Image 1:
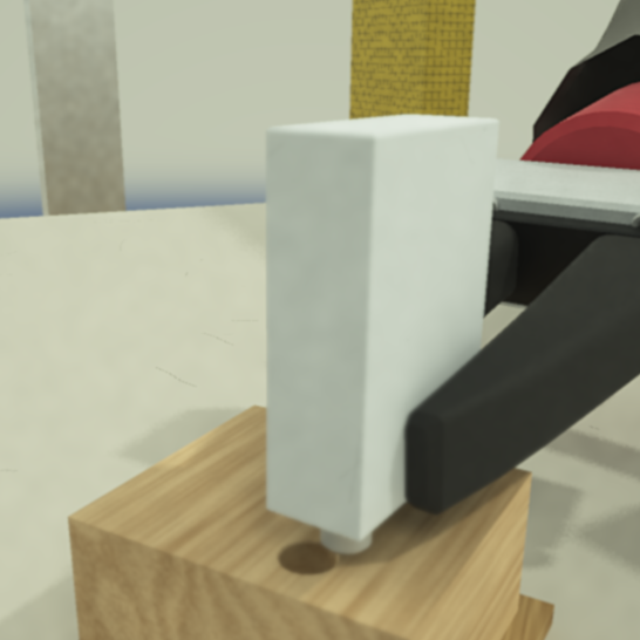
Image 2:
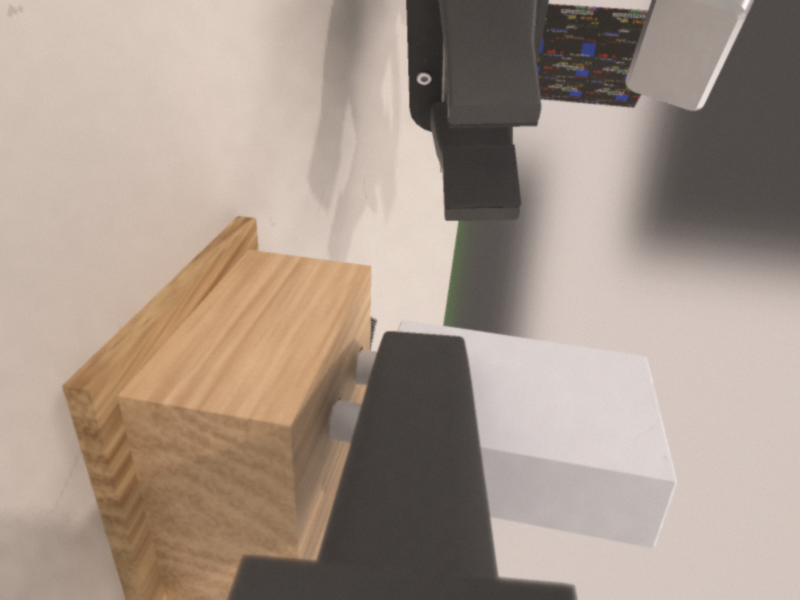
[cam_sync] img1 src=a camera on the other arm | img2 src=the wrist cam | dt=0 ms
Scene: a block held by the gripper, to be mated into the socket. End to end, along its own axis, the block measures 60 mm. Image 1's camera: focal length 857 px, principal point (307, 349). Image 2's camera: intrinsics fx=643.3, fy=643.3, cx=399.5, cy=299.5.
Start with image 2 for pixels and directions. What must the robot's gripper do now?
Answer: Twist the block 3° counterclockwise, as seen from its tail end. Shift the block 6.5 mm away from the camera. Then guide it straight in.
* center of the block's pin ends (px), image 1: (376, 516)
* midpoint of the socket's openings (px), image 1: (338, 528)
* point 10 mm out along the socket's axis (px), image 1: (339, 470)
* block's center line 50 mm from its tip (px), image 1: (390, 195)
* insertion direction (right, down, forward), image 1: [-0.01, 0.94, 0.33]
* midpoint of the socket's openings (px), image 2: (349, 389)
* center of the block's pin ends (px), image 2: (345, 391)
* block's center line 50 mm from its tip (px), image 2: (597, 433)
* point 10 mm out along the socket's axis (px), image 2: (395, 397)
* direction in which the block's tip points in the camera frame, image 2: [-0.98, -0.14, 0.15]
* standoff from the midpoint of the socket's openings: 0.7 mm
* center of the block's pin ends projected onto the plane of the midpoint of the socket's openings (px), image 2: (342, 390)
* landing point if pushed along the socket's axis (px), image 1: (376, 520)
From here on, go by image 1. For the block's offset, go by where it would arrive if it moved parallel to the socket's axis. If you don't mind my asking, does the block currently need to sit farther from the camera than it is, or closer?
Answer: closer
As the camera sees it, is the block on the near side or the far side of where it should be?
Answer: the far side
